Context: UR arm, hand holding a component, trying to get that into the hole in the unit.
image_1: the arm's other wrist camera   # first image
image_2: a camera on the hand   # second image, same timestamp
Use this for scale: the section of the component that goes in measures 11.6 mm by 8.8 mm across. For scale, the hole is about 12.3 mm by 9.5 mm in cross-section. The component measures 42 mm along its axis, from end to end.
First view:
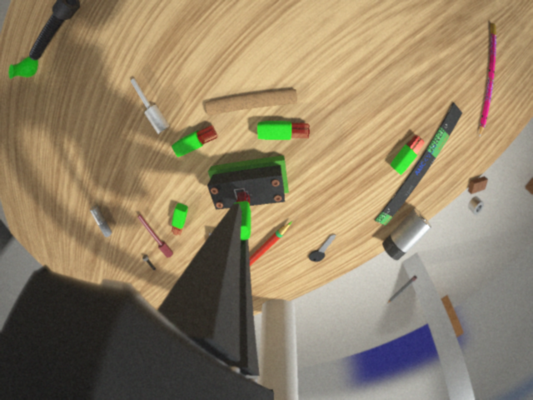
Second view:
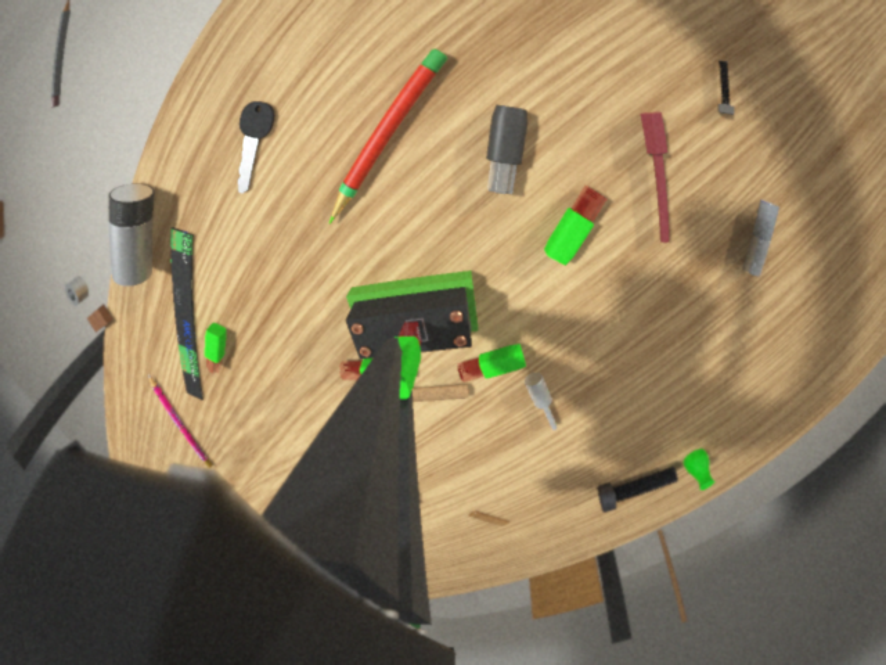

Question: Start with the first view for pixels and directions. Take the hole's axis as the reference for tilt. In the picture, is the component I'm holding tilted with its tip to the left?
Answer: Yes
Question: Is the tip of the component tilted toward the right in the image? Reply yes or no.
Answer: no
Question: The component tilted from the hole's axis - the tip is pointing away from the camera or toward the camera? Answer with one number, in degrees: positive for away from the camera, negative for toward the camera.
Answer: 0
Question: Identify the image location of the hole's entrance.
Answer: (240, 195)
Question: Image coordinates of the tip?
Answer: (242, 197)
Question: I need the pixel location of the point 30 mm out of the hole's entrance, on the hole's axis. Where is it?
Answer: (235, 218)
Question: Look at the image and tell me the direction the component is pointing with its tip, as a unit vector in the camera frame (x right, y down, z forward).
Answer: [-0.07, -0.59, 0.80]
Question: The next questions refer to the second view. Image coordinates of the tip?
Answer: (413, 331)
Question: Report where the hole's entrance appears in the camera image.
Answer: (417, 330)
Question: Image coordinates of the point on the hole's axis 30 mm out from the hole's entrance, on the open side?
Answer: (410, 369)
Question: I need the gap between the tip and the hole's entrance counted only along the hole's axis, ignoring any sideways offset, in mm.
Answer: 1.6 mm
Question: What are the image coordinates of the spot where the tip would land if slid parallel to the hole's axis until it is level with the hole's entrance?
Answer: (413, 329)
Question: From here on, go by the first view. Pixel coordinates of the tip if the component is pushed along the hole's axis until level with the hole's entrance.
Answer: (243, 196)
